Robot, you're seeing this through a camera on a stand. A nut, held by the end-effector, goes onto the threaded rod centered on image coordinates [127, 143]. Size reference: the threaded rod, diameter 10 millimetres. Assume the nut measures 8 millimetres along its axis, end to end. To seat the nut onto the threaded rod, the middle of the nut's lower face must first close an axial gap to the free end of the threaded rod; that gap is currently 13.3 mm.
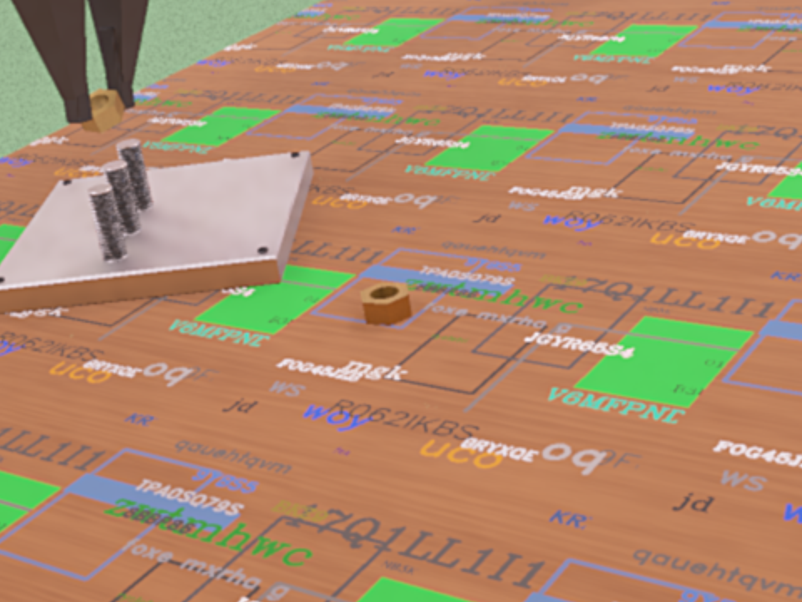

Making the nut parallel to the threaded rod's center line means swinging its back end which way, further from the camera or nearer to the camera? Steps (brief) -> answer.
If it were straight, the nut would be seen about 74° from end-on
It's seen about 58° from end-on
Its back end leans 74 - 58 = 16° nearer to the camera, so its leading end points further from the camera
So: Further
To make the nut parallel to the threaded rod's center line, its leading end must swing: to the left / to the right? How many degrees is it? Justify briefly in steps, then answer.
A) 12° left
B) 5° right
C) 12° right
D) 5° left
Leading end at (104,119)
10 mm back along its center line: (94,99)
If it were straight, that would be at (99,95)
The difference has a component of 5.4 px to the left
At about 2.58 px/mm, that's 5.4 / 2.58 = 2.1 mm
Its back end leans asin(2.1 / 10) = 12° that way, so its leading end points to the right
So: A
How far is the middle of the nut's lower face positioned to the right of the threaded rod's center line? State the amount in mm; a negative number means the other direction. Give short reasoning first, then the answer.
Leading end at (104,119), threaded rod at (127,143)
Gap along the axis ≈ 13.3 mm
Pushed straight on, it lands at (112,150)
Its miss has a component of 17.1 px to the left
Scale that way ≈ 2.52 px/mm
Offset = 17.1 / 2.52 = 6.8 mm
So: -6.8
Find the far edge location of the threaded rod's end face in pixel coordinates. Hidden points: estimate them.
(126,139)
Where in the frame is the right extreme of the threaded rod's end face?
(139,140)
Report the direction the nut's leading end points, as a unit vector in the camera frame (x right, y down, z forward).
[0.29, 0.71, 0.64]
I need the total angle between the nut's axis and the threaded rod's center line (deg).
20°
